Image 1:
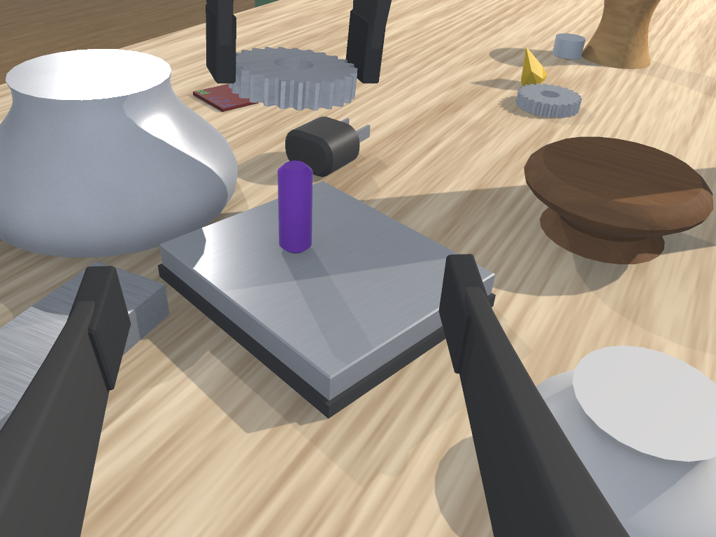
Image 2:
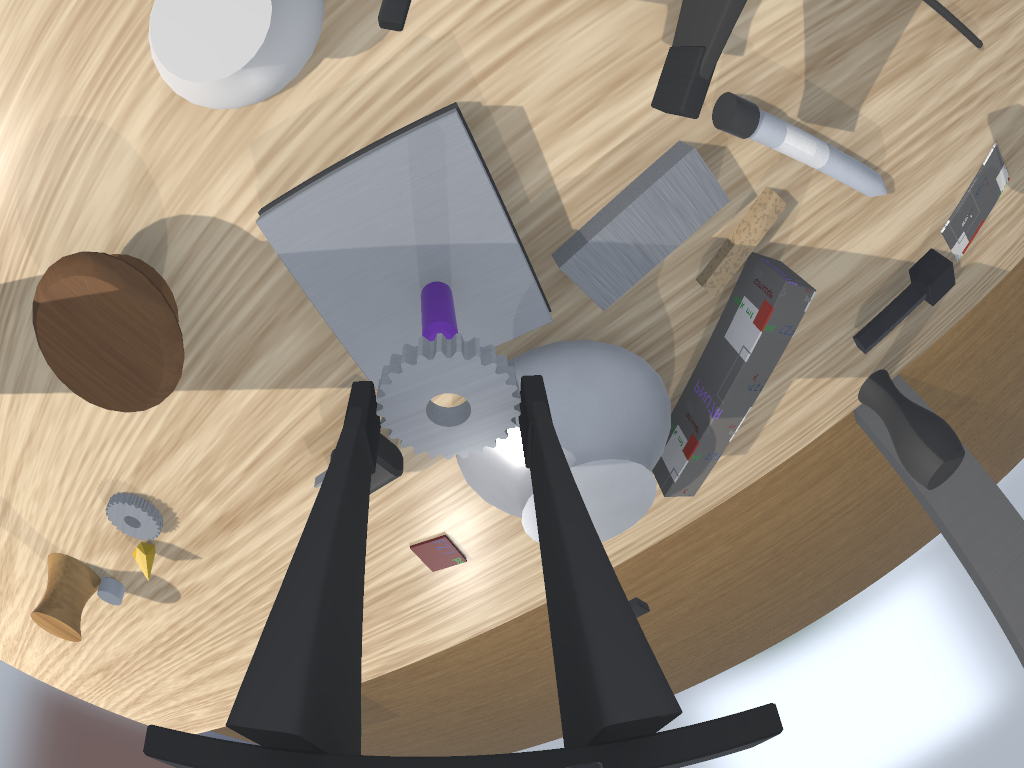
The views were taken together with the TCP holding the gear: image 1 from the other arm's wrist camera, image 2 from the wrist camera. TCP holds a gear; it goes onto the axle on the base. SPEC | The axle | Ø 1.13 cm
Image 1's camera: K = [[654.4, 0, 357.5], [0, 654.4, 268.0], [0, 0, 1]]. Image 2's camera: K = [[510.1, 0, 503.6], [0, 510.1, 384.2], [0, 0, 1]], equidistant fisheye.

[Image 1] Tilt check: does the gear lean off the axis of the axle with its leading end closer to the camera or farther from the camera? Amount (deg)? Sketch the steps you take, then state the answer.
Leading end at (292, 89)
10 mm back along its center line: (294, 55)
If it were straight, that would be at (292, 55)
The difference has a component of 0.5 px farther from the camera
At about 1.06 px/mm, that's 0.5 / 1.06 = 0.5 mm
Its back end leans asin(0.5 / 10) = 3° that way, so its leading end points closer to the camera
=> closer, 3°
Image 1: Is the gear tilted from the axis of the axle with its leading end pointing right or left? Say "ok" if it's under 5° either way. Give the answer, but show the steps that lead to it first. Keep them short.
Leading end at (292, 89)
10 mm back along its center line: (294, 55)
If it were straight, that would be at (292, 55)
The difference has a component of 2.1 px right
At about 3.47 px/mm, that's 2.1 / 3.47 = 0.6 mm
Its back end leans asin(0.6 / 10) = 3° that way, so its leading end points left
=> ok
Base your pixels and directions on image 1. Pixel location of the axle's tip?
(295, 165)
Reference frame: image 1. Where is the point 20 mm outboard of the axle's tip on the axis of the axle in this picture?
(294, 105)
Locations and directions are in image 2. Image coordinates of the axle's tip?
(440, 340)
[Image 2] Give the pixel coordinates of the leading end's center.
(448, 391)
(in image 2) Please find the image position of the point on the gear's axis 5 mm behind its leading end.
(448, 403)
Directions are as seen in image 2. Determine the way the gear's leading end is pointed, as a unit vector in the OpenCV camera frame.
[-0.08, -0.64, 0.77]
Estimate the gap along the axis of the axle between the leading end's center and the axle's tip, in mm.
25.0 mm
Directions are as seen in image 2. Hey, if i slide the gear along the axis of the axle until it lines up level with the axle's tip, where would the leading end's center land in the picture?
(443, 340)
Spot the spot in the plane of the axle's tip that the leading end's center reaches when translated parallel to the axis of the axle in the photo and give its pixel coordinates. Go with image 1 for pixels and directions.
(293, 165)
